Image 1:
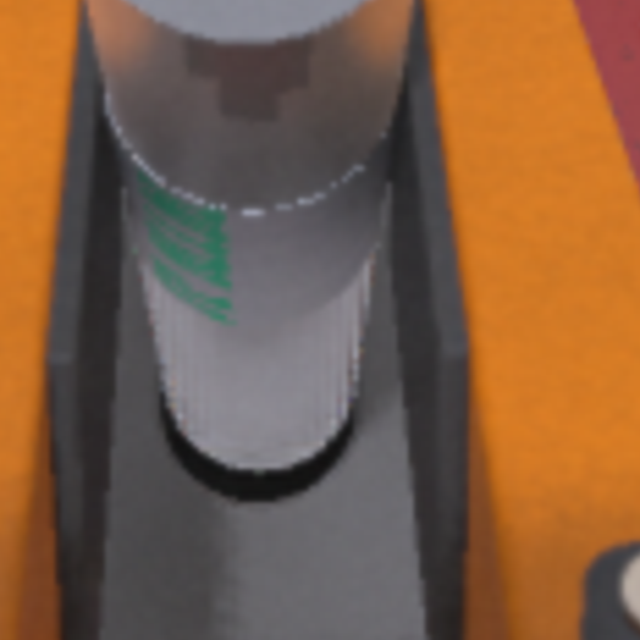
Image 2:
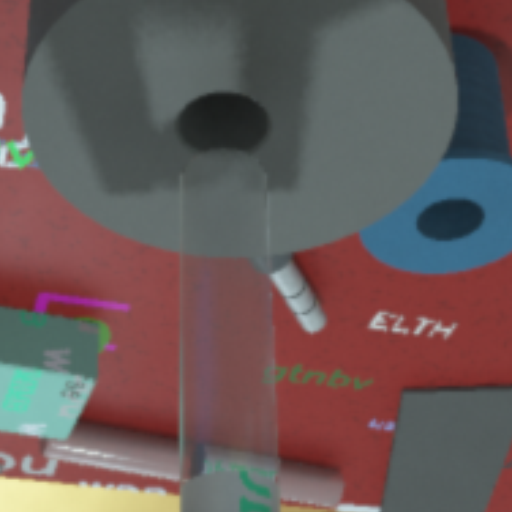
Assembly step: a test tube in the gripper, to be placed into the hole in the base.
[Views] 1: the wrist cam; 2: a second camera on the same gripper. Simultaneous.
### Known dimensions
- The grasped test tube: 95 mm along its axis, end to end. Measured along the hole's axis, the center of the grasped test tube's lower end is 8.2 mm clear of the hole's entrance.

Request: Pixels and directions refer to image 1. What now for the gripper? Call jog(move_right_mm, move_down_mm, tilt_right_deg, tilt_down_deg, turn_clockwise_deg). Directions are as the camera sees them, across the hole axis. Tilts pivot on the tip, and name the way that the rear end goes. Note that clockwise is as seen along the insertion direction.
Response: jog(-0.1, 0.2, 0, 0, 0)
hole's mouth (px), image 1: [258, 401]
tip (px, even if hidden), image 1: [260, 375]
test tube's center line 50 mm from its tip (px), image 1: [255, 186]
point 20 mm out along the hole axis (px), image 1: [257, 343]
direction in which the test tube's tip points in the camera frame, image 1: [0.00, 0.35, 0.94]
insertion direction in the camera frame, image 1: [0.00, 0.35, 0.94]
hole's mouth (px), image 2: [223, 127]
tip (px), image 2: [223, 175]
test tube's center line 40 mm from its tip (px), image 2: [228, 436]
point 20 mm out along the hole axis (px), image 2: [225, 244]
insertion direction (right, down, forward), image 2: [-0.02, -0.90, 0.43]
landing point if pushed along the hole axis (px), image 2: [222, 128]
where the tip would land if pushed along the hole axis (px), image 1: [260, 397]
